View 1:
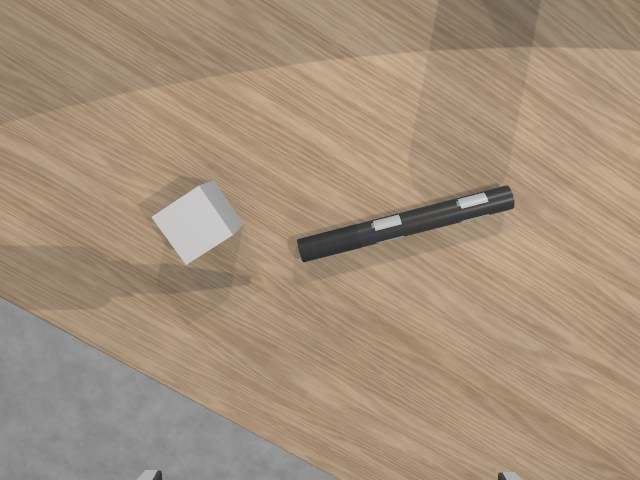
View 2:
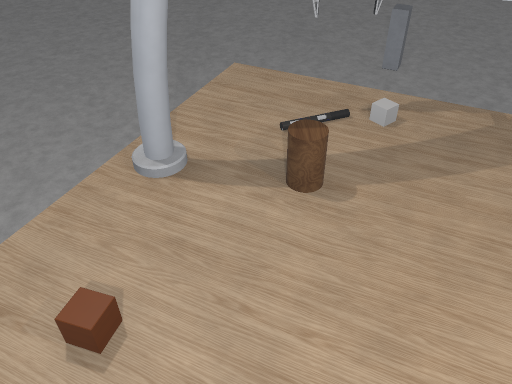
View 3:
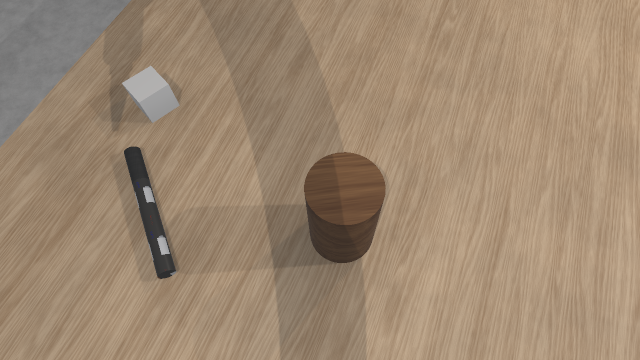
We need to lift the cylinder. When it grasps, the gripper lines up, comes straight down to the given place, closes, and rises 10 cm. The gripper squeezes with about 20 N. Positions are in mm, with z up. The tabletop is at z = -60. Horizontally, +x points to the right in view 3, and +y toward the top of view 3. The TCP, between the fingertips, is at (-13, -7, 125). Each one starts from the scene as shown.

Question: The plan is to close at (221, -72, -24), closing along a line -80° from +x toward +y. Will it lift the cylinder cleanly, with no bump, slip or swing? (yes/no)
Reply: yes

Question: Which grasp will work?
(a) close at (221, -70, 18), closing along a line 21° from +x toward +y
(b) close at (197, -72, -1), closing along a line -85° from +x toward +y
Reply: (a)

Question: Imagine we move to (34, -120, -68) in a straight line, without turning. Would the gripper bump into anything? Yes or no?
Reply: Yes

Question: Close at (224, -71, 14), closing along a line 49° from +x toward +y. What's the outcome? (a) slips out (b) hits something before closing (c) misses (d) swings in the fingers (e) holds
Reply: e

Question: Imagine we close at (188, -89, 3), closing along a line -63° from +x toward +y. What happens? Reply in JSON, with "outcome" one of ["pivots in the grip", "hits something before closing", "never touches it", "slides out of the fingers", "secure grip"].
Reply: {"outcome": "never touches it"}

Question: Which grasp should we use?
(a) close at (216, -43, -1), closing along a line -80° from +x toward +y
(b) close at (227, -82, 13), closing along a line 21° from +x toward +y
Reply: (b)

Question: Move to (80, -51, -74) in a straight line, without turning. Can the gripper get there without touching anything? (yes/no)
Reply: no

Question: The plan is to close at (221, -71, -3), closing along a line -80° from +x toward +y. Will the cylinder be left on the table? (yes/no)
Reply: no

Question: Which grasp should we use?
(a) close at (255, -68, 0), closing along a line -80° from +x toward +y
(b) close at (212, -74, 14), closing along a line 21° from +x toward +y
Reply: (b)
